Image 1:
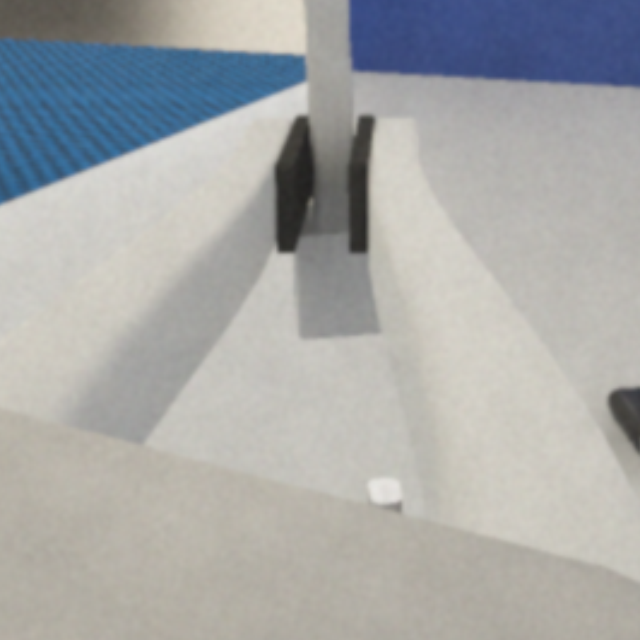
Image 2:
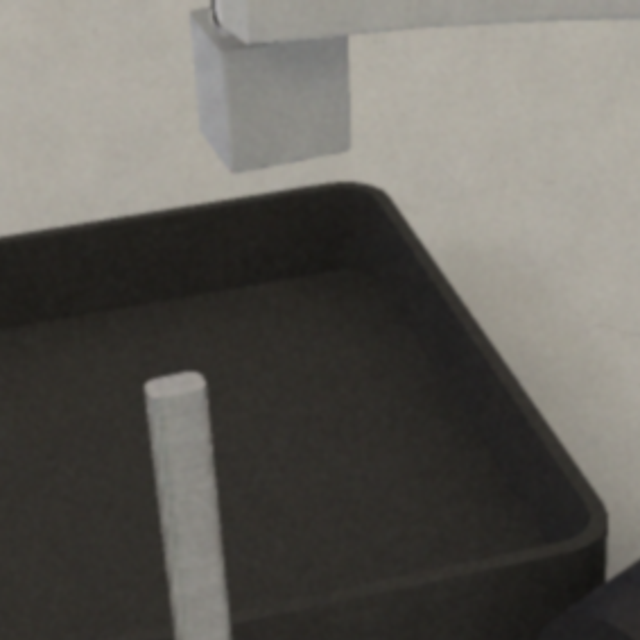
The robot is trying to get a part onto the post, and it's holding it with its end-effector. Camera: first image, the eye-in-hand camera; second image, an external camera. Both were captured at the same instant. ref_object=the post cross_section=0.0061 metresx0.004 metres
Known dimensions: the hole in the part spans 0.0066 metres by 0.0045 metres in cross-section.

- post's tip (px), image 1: [385, 490]
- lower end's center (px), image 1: [339, 317]
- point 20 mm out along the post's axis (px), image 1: [383, 340]
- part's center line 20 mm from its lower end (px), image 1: [331, 148]
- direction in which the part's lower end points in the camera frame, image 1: [0.04, 0.99, 0.13]
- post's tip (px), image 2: [175, 385]
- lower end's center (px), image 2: [275, 141]
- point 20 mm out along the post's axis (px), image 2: [155, 207]
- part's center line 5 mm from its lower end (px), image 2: [272, 91]
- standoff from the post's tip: 27 mm
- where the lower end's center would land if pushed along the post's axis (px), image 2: [293, 392]
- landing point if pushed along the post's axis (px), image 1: [342, 540]
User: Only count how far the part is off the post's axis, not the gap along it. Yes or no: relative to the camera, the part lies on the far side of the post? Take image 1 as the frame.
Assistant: No
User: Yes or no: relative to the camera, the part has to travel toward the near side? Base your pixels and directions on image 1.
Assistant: No
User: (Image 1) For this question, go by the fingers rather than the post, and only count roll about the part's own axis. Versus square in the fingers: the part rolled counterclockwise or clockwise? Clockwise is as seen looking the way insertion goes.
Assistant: counterclockwise
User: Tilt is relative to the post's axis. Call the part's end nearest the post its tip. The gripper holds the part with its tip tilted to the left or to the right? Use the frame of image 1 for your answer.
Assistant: The tip is tilted to the right.
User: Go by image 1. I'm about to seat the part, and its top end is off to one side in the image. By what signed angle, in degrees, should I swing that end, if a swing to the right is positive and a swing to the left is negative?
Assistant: 2°
